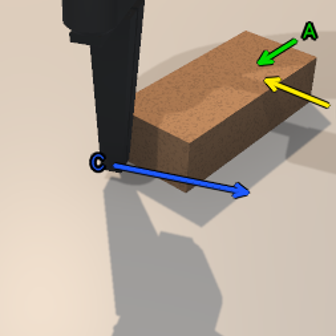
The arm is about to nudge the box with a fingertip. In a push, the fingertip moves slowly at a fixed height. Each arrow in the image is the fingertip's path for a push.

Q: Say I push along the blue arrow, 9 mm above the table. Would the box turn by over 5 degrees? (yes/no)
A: yes
